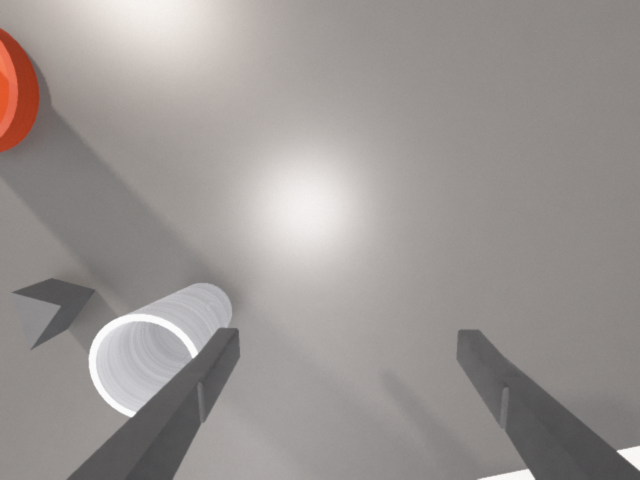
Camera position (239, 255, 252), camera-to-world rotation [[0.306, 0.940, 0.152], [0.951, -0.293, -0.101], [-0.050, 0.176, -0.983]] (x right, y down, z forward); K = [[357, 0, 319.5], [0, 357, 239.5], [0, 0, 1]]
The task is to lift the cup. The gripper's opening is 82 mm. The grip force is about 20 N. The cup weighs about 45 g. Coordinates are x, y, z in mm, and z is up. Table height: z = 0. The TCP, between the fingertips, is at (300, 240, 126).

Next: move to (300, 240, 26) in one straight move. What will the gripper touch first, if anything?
Nothing

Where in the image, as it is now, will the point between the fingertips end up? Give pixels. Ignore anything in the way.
(343, 273)

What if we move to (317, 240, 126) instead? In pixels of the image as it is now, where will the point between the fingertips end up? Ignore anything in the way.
(359, 384)

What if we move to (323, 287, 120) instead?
(480, 358)

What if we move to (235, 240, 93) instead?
(301, 178)
